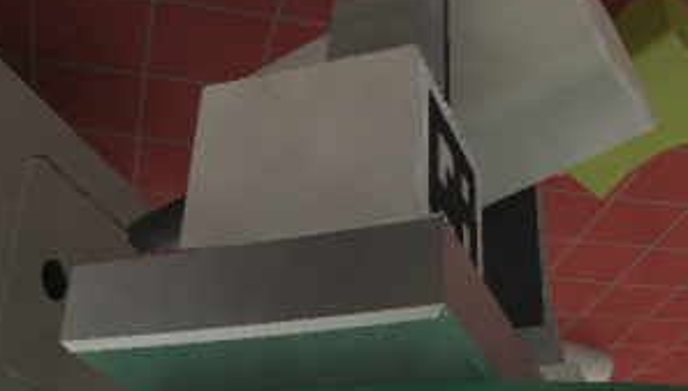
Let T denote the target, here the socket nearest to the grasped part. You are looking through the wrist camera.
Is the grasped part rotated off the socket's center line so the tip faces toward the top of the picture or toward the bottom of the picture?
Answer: down
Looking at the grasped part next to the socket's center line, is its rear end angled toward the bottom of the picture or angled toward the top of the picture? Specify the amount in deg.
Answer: 13 degrees up
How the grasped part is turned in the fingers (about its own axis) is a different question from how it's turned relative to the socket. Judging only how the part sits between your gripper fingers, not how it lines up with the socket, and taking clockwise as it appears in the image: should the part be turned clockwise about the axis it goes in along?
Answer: Yes
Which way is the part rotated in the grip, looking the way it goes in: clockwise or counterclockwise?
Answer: counterclockwise
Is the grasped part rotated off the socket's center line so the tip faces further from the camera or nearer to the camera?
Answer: further
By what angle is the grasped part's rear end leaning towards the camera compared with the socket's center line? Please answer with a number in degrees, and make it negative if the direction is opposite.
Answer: 4
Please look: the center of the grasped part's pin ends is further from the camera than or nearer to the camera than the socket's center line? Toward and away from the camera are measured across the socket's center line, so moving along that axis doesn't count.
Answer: further
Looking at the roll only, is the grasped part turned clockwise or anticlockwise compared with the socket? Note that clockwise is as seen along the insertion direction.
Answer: anticlockwise
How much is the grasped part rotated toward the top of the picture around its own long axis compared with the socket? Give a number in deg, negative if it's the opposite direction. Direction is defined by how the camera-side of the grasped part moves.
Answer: -22
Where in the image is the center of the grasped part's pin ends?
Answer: [179, 244]
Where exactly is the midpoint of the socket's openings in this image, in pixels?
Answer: [96, 310]
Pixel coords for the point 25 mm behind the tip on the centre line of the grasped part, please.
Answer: [337, 167]
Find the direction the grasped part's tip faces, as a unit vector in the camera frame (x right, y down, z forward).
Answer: [-0.87, 0.42, 0.26]
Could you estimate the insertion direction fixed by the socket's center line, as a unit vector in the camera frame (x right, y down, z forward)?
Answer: [-0.95, 0.21, 0.22]
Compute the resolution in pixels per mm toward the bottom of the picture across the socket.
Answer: 7.5
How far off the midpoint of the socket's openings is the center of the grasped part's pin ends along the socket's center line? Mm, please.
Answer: 11 mm
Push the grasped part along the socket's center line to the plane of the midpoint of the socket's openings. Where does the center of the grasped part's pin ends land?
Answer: [110, 256]
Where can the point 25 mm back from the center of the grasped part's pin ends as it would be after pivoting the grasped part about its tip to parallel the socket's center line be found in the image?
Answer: [354, 210]
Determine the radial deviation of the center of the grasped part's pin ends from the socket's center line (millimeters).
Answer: 9
